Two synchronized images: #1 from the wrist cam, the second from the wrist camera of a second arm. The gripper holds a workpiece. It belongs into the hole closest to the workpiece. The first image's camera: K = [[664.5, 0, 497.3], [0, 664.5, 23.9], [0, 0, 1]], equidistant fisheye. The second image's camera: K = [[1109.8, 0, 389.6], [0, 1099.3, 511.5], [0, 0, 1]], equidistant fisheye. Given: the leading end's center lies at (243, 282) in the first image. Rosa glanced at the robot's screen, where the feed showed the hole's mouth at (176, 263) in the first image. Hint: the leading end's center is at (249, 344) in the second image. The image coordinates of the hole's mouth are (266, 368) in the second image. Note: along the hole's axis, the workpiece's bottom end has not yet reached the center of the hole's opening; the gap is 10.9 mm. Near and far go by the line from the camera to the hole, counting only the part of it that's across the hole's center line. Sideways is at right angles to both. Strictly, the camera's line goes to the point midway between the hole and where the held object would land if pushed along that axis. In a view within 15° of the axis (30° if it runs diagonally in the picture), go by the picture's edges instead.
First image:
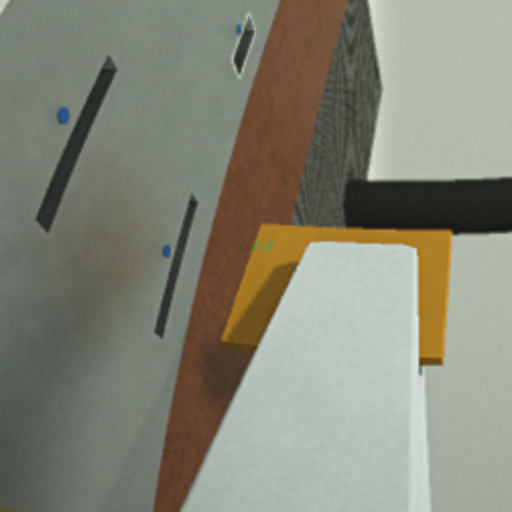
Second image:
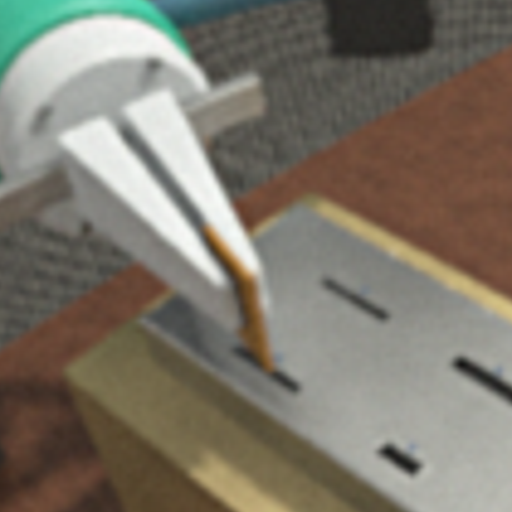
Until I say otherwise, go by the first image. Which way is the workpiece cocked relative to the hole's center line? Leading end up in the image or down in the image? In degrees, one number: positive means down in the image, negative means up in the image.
0

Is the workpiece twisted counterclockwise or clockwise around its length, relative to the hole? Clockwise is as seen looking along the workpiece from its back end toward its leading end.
Clockwise

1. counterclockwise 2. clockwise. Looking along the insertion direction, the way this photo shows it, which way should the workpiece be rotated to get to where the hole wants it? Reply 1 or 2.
1

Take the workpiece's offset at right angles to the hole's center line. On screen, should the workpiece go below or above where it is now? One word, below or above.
above

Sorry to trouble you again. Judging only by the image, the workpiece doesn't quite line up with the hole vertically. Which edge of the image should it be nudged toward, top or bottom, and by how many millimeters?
Top, 1.8 mm

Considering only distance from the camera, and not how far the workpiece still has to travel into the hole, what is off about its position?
It is too far from the camera

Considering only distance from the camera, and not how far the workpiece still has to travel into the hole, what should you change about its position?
Move it closer to the camera
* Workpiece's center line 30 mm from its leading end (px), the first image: (434, 293)
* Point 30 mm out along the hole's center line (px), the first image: (359, 279)
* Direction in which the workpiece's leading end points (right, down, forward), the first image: [-1.00, 0.01, 0.01]
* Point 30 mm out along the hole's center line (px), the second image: (246, 285)
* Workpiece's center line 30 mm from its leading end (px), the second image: (229, 256)
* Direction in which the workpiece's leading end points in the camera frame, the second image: [0.07, 0.58, 0.81]
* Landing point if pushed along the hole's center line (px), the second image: (256, 372)
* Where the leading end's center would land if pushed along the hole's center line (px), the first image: (181, 275)
